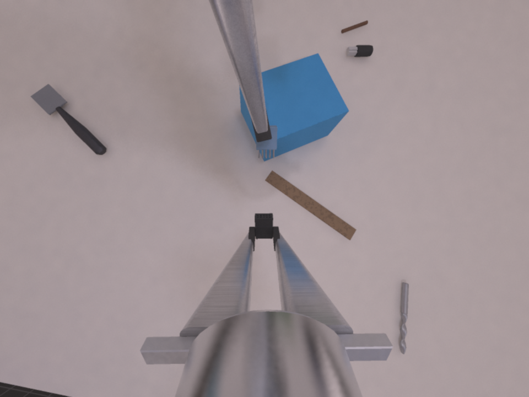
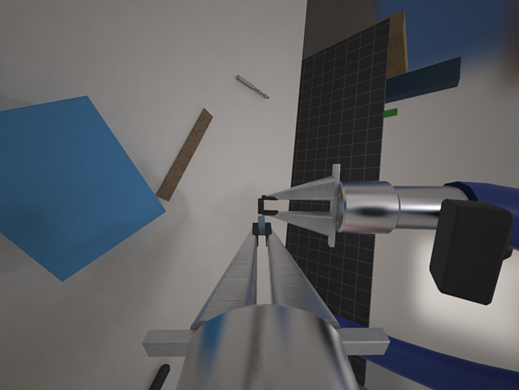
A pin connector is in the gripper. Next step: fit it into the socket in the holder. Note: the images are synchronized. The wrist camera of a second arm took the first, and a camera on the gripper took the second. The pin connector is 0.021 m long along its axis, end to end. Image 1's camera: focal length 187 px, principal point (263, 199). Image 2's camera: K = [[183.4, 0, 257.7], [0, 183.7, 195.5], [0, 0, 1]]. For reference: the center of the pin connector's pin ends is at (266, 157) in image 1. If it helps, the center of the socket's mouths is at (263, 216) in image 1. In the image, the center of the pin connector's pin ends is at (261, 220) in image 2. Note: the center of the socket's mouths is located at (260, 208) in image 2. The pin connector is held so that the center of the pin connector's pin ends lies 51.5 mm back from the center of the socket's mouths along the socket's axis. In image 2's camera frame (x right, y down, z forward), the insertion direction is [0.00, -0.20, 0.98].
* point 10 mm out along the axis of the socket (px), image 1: (263, 206)
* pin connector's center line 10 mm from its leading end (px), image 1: (266, 143)
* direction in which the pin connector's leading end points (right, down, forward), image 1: [0.01, 0.85, 0.53]
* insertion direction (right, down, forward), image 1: [0.01, 0.85, 0.53]
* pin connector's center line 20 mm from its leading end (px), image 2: (261, 228)
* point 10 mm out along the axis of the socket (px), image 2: (261, 210)
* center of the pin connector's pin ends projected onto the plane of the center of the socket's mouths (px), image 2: (260, 206)
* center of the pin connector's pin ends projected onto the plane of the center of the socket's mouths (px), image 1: (266, 216)
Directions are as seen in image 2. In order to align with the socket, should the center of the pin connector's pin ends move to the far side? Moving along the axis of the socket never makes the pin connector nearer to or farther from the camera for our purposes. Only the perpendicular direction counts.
yes
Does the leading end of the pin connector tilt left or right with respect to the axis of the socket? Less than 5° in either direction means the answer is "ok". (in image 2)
ok
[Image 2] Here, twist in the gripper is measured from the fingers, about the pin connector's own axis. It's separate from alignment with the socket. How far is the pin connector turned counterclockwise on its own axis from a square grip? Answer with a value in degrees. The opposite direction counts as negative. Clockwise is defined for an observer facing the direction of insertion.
1
